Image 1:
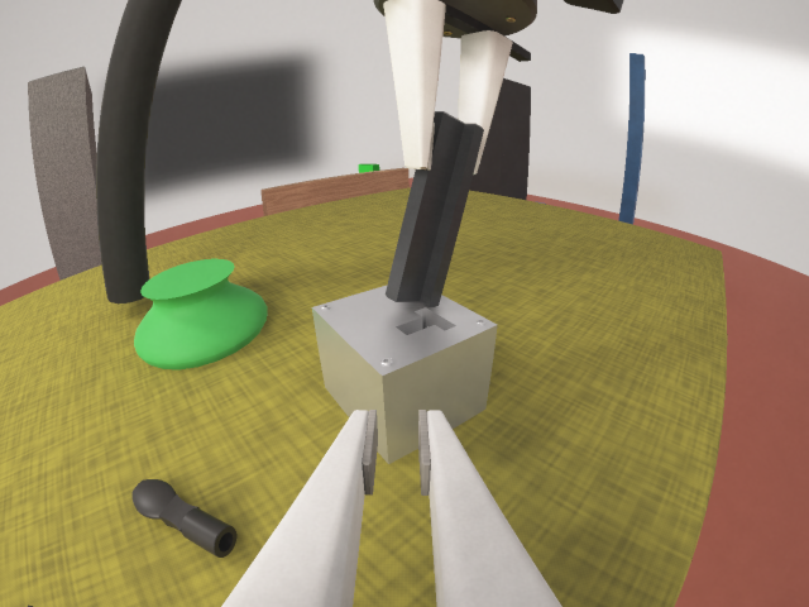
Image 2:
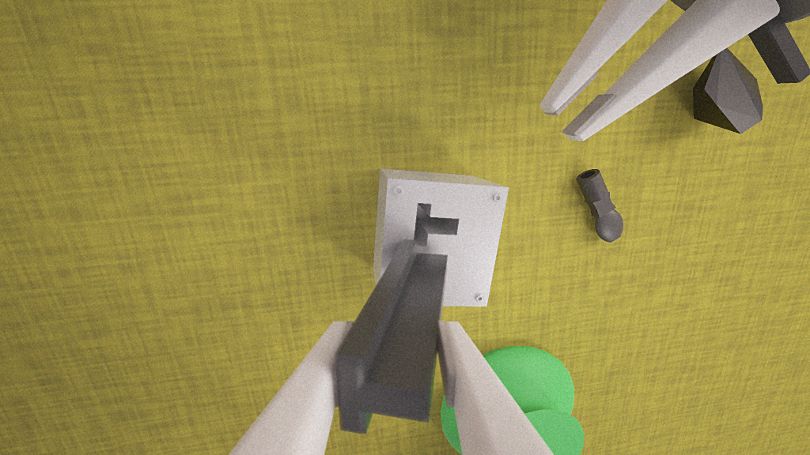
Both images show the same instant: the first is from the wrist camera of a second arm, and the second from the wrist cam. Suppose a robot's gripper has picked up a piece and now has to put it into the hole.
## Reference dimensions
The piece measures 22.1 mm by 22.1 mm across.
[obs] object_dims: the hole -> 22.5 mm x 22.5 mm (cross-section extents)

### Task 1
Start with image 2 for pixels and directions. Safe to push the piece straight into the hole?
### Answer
No. Tilt the piece's back end 18.7° to the right, pivoting on its tip. Roll it 5.2° clockwise, as seen from its back end. Move the piece 6.2 mm to the right and 17.2 mm toward the top of the picture. Then slide it straight in.
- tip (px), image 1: (407, 300)
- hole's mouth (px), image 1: (421, 323)
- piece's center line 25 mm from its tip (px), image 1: (419, 250)
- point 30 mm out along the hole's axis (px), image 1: (421, 260)
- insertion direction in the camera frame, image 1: [0.02, 0.89, 0.45]
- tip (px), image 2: (425, 260)
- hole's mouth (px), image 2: (436, 225)
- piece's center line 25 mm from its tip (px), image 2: (419, 281)
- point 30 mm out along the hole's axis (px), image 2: (454, 245)
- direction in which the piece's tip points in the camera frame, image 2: [0.19, -0.27, 0.95]
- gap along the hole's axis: 3.4 mm
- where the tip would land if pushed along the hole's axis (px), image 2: (424, 258)
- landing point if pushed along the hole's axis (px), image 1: (407, 306)
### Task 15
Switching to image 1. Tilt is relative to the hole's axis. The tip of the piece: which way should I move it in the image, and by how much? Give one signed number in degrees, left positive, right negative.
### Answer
-14.4°
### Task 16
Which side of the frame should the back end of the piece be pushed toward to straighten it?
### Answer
Left
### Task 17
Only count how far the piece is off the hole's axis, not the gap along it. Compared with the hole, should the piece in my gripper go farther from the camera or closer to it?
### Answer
It should go closer to the camera.
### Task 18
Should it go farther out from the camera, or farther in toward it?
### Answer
Farther in toward the camera, 17.0 mm.
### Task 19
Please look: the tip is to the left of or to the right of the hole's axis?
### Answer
left
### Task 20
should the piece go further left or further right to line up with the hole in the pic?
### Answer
further right
